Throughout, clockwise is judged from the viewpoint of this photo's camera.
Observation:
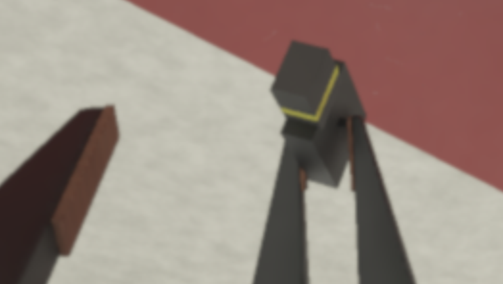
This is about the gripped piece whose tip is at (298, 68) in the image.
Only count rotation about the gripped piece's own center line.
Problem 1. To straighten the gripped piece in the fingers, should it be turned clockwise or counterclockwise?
counterclockwise

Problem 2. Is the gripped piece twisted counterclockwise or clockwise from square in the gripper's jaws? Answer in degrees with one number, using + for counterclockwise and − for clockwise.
-16.7
